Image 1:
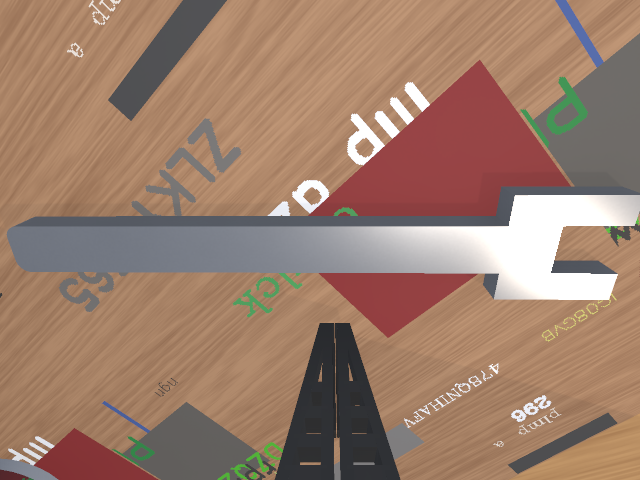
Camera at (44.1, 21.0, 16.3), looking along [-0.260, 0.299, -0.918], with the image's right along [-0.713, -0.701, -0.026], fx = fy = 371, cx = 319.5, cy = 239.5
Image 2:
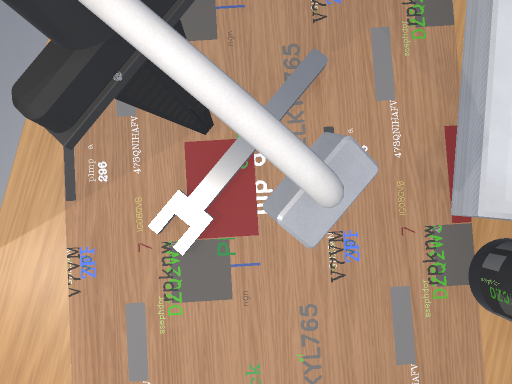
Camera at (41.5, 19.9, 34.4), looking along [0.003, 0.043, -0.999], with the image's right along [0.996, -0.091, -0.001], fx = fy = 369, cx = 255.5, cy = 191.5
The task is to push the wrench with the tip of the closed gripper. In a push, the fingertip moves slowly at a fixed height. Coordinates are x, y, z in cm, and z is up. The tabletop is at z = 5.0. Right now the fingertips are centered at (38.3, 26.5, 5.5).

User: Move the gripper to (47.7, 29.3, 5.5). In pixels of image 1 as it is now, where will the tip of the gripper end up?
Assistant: (56, 198)

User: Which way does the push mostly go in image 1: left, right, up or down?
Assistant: left

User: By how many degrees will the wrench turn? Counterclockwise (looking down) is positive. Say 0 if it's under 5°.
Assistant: -11
